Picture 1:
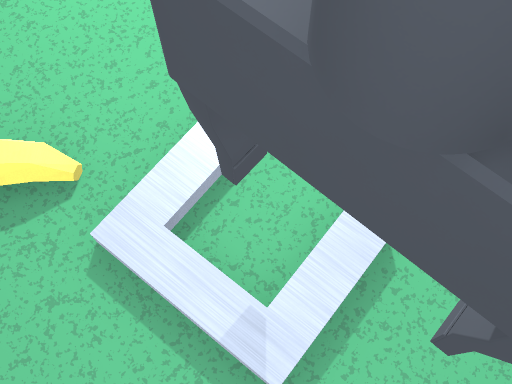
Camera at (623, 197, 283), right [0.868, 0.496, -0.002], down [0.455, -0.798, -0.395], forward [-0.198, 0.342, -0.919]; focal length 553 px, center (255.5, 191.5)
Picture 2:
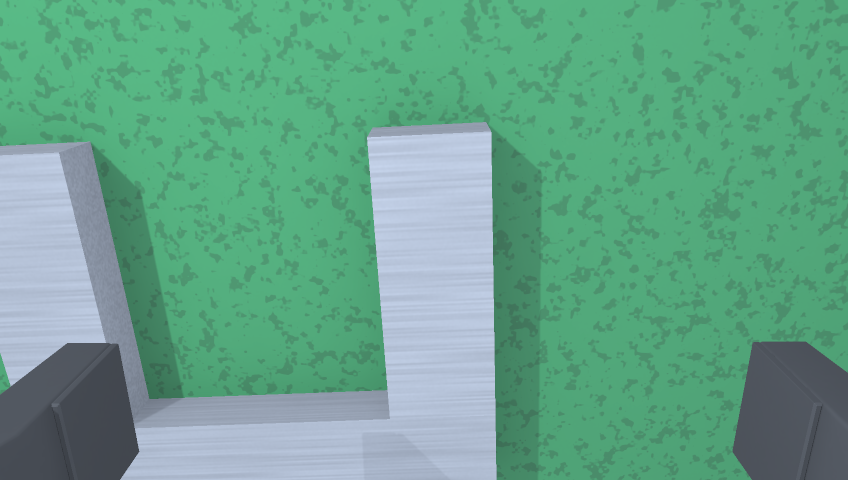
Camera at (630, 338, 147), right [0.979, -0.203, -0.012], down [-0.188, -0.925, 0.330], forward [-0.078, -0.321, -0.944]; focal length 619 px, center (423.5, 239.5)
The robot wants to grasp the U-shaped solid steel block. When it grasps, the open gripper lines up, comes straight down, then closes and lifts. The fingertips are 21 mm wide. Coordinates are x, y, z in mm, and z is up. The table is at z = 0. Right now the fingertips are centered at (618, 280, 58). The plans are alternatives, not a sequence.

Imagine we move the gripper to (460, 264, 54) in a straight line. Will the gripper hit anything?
No

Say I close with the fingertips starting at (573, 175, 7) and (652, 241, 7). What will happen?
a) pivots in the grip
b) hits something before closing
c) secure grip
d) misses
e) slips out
e
